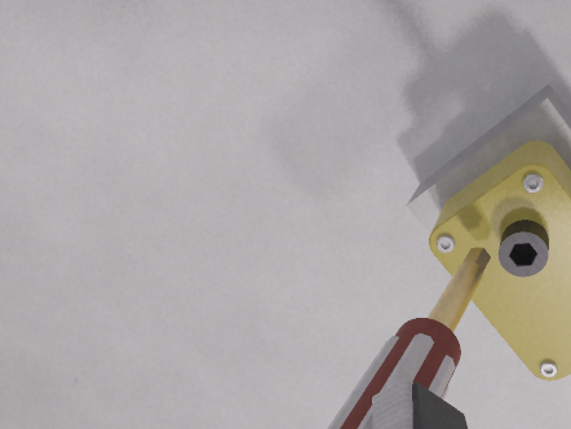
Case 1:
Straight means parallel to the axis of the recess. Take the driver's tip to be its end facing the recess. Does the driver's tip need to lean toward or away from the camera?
It needs to lean away from the camera.

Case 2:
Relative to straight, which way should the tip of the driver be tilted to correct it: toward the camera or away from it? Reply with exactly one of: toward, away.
away

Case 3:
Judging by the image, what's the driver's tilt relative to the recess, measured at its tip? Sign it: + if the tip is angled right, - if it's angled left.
7°

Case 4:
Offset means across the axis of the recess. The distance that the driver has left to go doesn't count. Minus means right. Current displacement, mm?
11.0 mm

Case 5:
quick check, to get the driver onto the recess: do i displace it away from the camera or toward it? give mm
toward the camera, 2.5 mm

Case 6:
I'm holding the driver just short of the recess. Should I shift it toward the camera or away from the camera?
I should shift it toward the camera.

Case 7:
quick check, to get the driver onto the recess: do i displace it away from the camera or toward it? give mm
toward the camera, 2.5 mm
